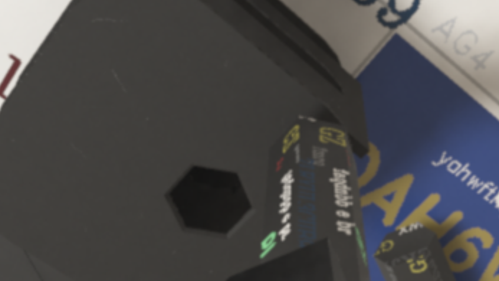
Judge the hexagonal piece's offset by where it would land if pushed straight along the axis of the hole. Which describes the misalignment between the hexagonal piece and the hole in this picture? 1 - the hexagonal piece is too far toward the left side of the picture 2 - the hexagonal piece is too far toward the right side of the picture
2

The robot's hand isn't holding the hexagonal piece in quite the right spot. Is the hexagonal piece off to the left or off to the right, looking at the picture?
It's off to the right.

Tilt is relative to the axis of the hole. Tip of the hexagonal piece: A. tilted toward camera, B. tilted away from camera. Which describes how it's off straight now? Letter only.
B

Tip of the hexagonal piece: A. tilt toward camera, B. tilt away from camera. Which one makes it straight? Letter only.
A

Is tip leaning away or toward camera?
away

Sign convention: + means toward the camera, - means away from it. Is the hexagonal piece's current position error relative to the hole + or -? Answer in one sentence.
The error is +.

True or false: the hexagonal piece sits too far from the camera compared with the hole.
False

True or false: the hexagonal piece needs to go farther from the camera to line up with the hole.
True
